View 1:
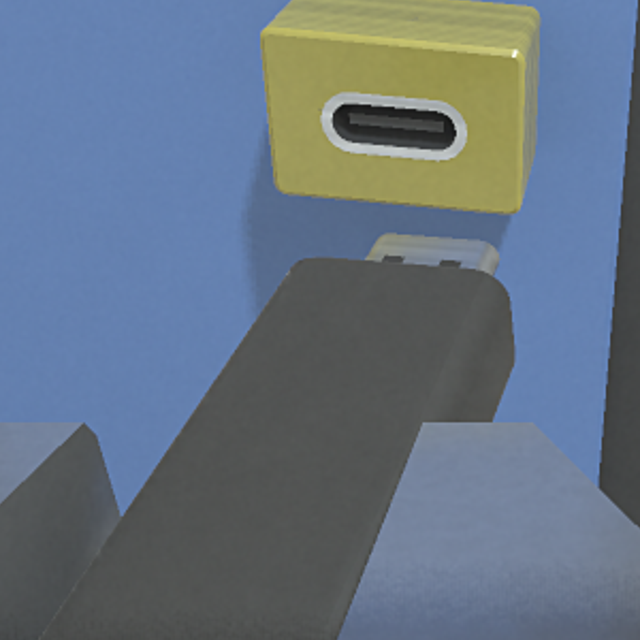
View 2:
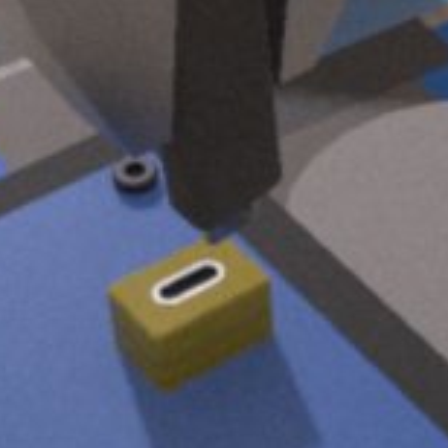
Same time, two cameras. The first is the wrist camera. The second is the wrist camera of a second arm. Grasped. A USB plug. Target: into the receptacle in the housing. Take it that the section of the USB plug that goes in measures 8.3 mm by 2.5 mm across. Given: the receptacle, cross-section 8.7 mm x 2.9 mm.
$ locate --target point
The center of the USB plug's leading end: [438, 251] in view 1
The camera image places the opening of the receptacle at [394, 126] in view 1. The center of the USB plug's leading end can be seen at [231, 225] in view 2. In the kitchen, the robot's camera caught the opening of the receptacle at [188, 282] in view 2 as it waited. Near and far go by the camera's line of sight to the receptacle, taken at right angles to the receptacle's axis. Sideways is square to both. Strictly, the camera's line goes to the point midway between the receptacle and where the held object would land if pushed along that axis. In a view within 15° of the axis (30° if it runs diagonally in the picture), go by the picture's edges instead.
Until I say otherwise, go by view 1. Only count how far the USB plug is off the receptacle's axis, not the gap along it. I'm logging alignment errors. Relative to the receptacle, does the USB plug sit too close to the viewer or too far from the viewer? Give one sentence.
It sits too far from the viewer.

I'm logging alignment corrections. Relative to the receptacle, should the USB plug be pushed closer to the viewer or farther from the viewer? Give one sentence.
It should be pushed closer to the viewer.

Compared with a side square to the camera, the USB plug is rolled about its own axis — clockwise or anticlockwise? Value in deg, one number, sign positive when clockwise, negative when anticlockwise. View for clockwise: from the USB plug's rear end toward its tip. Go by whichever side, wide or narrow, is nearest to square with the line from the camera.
-29

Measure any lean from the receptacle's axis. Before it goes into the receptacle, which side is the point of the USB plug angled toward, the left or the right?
It's angled toward the right.

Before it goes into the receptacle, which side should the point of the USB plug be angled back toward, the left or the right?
It should be angled back toward the left.

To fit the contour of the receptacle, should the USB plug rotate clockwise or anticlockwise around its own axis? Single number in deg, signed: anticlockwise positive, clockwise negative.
-5

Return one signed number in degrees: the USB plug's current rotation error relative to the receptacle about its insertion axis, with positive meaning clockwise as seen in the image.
-5

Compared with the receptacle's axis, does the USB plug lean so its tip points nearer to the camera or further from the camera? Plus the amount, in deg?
nearer, 8°

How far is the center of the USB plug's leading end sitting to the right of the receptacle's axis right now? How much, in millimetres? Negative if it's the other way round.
6.0

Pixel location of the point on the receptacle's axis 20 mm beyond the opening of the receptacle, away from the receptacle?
[322, 258]

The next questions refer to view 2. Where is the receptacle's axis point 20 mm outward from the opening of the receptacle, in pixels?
[175, 166]

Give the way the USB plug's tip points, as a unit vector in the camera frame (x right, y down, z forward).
[0.03, 0.58, 0.81]

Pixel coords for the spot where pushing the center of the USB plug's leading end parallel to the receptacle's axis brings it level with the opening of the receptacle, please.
[236, 283]

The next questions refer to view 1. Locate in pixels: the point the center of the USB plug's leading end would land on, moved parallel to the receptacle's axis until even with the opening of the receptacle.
[462, 186]

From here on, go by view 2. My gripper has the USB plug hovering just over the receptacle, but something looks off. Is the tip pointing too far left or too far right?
Too far right.

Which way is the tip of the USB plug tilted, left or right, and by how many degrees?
Right, 2 degrees
